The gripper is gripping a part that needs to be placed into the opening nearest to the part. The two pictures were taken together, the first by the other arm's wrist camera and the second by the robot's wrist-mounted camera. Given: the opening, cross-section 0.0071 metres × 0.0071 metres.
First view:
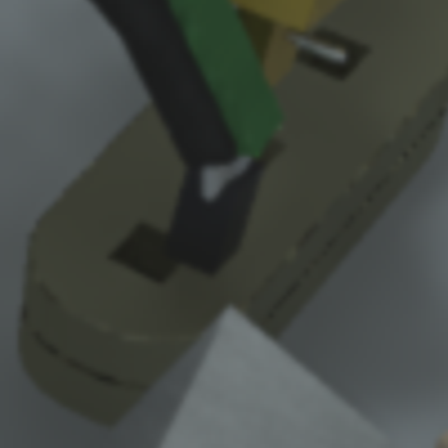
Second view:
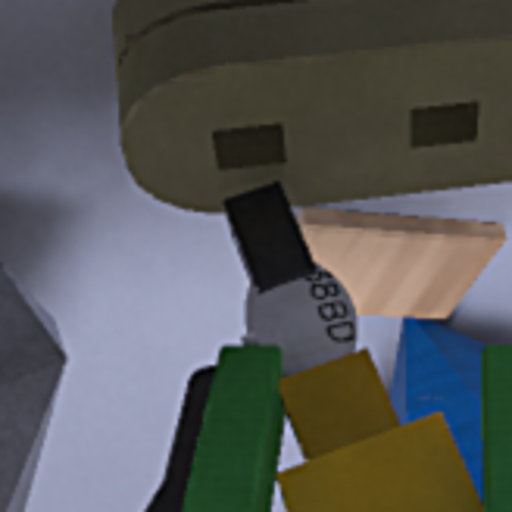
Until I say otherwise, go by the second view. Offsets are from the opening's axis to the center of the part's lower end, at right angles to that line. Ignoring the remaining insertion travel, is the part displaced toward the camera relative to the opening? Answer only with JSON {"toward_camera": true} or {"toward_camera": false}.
{"toward_camera": false}
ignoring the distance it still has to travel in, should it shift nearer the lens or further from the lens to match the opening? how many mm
nearer the lens, 5.8 mm
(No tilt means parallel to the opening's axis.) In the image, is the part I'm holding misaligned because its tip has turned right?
No
